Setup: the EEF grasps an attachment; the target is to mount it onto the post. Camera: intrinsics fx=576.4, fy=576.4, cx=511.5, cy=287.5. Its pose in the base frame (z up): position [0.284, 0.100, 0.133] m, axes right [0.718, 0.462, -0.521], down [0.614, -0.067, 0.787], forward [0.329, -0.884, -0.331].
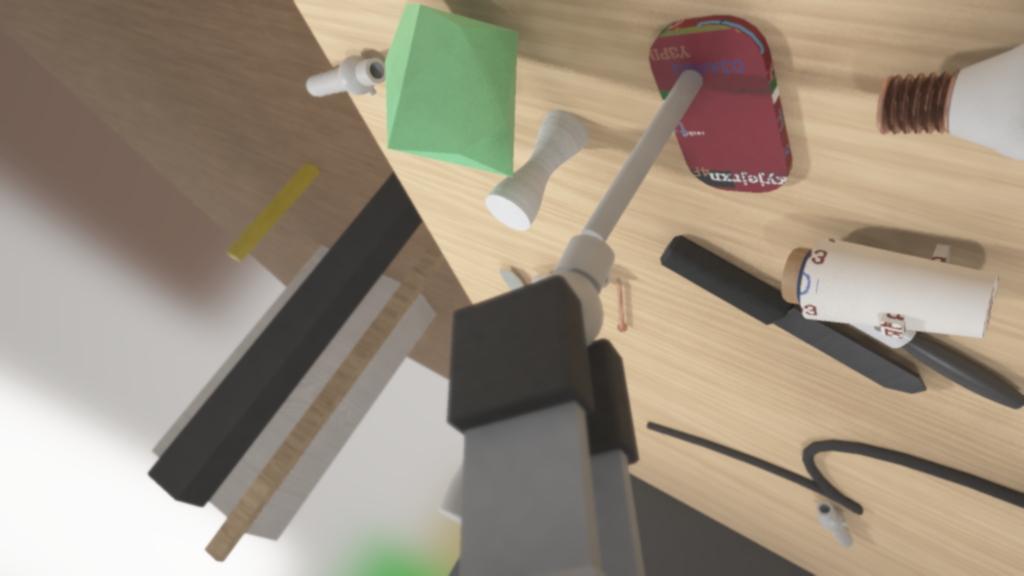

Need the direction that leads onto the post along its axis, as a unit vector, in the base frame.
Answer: [0.00, 0.00, -1.00]
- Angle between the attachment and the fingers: 28 deg
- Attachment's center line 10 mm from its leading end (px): [575, 284]
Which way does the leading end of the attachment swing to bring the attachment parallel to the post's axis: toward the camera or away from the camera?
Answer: Toward
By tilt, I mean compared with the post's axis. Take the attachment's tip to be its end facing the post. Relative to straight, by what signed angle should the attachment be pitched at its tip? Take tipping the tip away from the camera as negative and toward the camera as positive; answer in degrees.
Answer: +7°
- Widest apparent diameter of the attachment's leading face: 49 px
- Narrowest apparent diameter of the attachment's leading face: 28 px
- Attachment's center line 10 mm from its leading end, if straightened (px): [570, 284]
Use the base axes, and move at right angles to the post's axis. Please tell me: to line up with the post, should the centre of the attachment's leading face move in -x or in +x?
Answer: +x
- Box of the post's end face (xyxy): [581, 229, 604, 246]
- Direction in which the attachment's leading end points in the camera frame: [0.42, -0.78, 0.45]
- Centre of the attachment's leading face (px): [592, 250]
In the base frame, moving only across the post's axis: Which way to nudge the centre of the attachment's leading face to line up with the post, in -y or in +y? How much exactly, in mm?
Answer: -y, 17.4 mm
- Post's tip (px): [592, 238]
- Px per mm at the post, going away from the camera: 1.8
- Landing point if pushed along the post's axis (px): [617, 209]
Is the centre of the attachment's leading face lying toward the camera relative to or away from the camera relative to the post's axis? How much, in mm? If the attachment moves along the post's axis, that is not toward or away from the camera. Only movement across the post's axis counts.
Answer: Toward, 18.5 mm
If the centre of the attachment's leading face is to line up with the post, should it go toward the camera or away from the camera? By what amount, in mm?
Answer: Away, 18.5 mm
